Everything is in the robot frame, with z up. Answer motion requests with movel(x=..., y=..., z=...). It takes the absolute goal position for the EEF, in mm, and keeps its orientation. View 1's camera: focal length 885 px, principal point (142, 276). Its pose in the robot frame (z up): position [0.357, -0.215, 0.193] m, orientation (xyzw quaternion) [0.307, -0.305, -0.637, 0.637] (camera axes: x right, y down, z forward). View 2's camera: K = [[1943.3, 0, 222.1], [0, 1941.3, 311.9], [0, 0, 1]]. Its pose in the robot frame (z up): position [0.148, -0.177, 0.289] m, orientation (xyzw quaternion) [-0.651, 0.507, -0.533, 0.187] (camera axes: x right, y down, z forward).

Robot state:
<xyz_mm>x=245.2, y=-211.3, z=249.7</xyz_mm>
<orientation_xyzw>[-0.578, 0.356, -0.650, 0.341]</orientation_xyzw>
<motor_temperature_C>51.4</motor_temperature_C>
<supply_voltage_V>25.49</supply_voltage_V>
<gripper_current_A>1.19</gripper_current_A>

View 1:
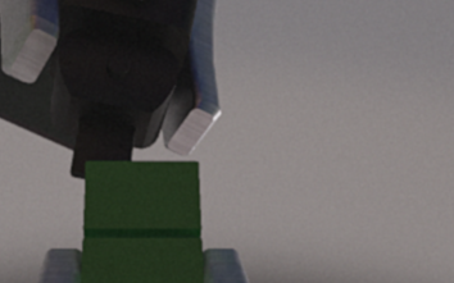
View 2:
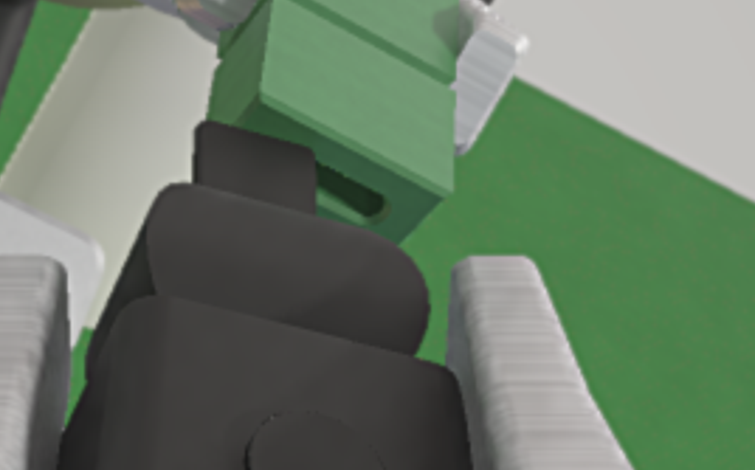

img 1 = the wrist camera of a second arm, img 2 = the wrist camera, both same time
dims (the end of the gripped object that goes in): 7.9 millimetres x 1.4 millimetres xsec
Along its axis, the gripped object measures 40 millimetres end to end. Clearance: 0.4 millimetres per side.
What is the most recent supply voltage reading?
25.49 V
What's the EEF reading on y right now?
-211.3
